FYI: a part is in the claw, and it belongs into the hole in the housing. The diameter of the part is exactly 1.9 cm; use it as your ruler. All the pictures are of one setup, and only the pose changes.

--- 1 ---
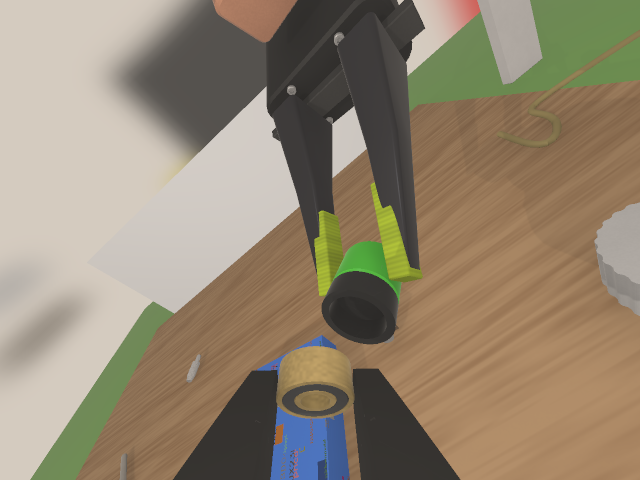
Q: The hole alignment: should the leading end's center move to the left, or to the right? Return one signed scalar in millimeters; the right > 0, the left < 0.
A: 6.7
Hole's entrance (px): [356, 318]
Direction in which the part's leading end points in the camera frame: [-0.02, -0.53, 0.85]

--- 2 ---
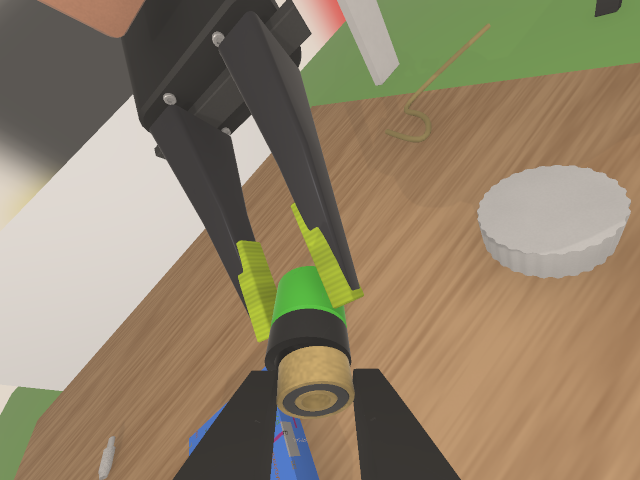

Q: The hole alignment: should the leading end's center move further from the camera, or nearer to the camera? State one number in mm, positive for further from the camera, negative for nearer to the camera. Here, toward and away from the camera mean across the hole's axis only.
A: 3.2

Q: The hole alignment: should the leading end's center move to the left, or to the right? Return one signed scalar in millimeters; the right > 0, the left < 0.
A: -1.7
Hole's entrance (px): [308, 363]
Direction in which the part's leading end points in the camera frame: [-0.09, -0.53, 0.84]

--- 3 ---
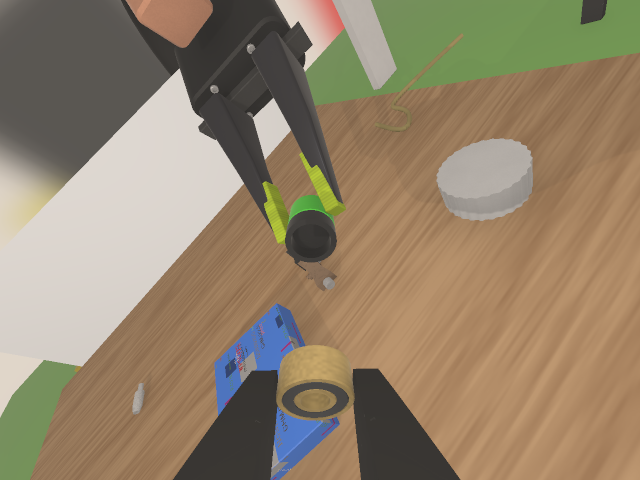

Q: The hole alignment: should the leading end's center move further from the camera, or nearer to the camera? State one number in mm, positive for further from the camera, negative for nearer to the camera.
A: -1.9

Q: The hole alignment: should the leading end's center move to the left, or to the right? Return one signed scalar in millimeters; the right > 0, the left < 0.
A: -1.9
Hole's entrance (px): [310, 241]
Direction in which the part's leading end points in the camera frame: [-0.02, -0.49, 0.87]
